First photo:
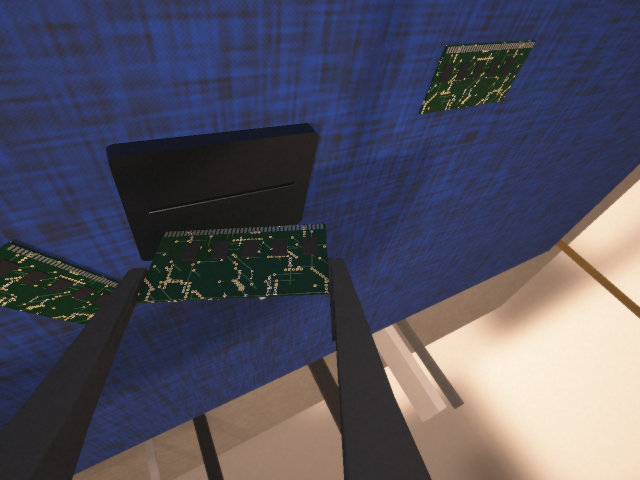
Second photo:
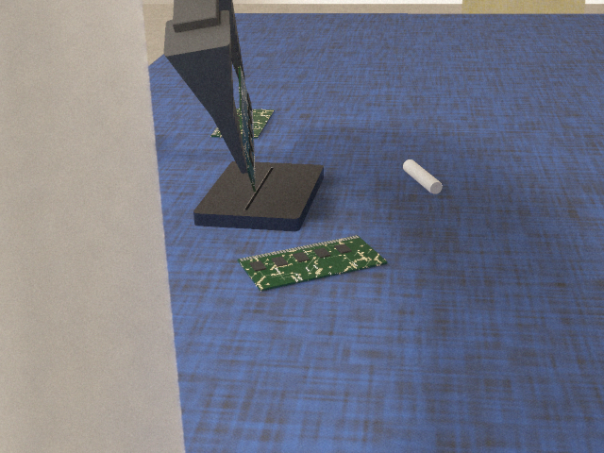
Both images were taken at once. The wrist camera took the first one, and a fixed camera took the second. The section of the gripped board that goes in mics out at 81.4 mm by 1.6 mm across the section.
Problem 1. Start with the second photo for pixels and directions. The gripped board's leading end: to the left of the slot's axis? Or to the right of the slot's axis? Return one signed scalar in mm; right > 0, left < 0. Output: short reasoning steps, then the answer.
Leading end at (253, 149), slot at (259, 187)
Gap along the axis ≈ 28.7 mm
Pushed straight in, it lands at (255, 187)
Its miss has a component of 4.7 px left
Scale that way ≈ 1.4 px/mm
Offset = 4.7 / 1.4 = 3.4 mm
Answer: -3.4
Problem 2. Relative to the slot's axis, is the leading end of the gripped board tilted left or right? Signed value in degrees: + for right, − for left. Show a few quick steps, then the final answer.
Leading end at (253, 149)
30 mm back along its center line: (244, 118)
If it were straight, that would be at (251, 108)
The difference has a component of 7.4 px left
At about 1.47 px/mm, that's 7.4 / 1.47 = 5.0 mm
Its tail end leans asin(5.0 / 30) = 10° that way, so its leading end points right
Answer: 10
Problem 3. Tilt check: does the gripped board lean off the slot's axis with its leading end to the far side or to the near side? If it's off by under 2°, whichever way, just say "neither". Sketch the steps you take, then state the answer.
If it were straight, the gripped board would be seen about 71° from end-on
It's seen about 46° from end-on
Its tail end leans 71 - 46 = 25° to the near side, so its leading end points to the far side
Answer: Far side
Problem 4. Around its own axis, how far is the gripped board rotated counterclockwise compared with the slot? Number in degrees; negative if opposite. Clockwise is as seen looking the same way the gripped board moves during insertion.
12
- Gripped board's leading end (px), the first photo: (245, 228)
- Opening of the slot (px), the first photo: (228, 196)
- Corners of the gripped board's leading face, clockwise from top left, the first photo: (168, 231), (321, 223), (322, 225), (169, 233)
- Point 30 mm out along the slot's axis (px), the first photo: (247, 234)
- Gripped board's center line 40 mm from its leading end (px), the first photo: (233, 293)
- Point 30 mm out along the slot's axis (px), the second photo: (257, 147)
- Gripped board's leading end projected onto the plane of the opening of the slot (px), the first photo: (227, 191)
